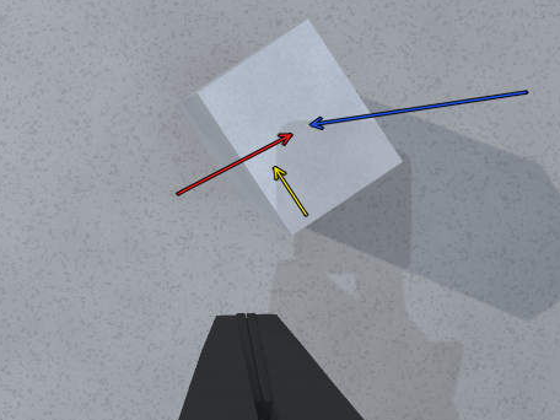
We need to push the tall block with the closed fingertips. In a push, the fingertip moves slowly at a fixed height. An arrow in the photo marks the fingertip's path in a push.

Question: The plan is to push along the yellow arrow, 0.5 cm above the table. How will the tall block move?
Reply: It slides along with almost no turn.
